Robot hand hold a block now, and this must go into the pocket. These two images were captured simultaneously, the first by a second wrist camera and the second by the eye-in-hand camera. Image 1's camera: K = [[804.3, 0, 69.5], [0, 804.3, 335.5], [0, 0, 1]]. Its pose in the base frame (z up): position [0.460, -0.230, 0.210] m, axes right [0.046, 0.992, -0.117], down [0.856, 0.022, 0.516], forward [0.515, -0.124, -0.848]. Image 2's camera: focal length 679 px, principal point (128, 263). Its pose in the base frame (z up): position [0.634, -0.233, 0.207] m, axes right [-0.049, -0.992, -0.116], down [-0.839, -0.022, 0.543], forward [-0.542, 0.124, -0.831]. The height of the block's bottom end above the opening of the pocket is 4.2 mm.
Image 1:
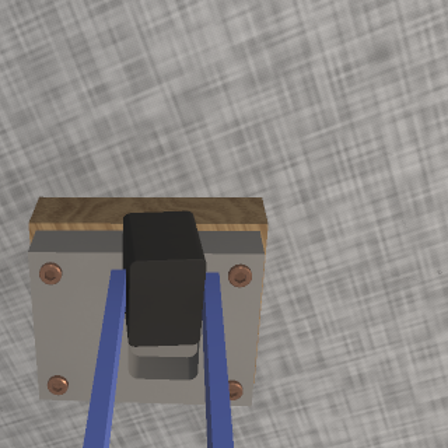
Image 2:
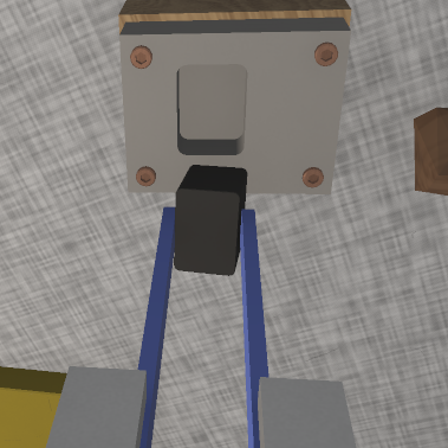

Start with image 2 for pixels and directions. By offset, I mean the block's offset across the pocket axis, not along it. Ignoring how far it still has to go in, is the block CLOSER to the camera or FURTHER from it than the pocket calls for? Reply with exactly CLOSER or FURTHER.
FURTHER
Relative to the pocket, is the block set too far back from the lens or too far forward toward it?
Too far back from the lens, 26.0 mm.
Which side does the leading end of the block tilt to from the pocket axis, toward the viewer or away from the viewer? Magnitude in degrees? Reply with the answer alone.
7.5 degrees away
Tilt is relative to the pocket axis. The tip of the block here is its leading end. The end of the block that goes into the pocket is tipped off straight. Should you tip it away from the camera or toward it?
toward
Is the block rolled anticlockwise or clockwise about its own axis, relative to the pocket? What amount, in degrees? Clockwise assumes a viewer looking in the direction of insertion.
1.1 degrees clockwise
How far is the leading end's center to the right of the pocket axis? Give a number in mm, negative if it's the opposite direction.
2.1
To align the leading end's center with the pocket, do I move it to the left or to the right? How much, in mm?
2.1 mm left
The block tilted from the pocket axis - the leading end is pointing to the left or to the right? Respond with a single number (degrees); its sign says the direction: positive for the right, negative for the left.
7.2
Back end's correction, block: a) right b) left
a
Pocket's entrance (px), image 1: (163, 339)
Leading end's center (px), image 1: (156, 254)
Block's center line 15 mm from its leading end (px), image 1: (163, 291)
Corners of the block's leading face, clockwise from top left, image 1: (122, 212), (194, 210), (188, 292), (122, 295)
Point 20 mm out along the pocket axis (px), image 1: (162, 383)
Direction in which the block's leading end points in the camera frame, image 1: [-0.01, -0.62, 0.78]
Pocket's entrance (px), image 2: (211, 111)
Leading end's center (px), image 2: (216, 205)
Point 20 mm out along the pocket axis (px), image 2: (209, 141)
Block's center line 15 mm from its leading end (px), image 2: (208, 225)
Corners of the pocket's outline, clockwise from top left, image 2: (176, 65), (248, 64), (243, 155), (177, 155)
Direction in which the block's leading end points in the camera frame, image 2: [0.24, -0.42, 0.87]
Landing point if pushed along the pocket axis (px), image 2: (216, 198)
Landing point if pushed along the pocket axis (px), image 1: (157, 246)
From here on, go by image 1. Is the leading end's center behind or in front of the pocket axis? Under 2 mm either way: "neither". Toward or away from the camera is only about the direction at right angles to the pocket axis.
In front
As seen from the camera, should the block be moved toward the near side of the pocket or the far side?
far
